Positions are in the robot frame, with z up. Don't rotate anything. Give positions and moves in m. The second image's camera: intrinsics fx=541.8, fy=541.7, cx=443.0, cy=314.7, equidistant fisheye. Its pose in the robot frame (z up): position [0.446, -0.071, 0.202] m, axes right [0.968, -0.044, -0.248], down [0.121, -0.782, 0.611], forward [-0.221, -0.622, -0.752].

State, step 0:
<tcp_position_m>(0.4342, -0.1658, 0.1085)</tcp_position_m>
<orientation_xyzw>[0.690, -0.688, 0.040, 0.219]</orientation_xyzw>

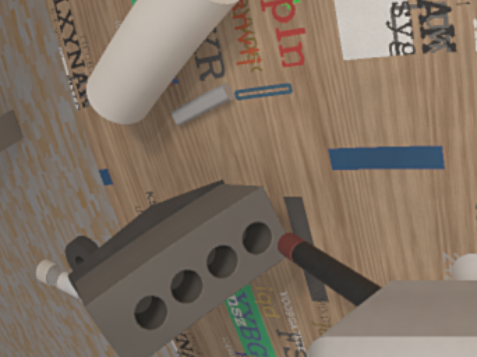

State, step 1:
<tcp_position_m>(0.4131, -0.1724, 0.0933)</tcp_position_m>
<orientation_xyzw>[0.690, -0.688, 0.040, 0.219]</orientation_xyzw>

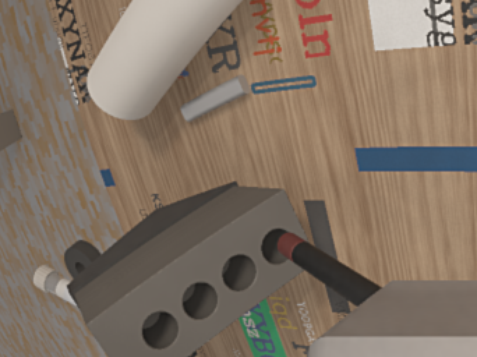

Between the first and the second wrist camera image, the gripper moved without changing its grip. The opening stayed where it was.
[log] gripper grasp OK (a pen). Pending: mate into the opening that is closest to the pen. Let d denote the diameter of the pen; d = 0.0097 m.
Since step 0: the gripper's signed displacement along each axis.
(-0.0211, -0.0066, -0.0152)
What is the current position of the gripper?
(0.4131, -0.1724, 0.0933)
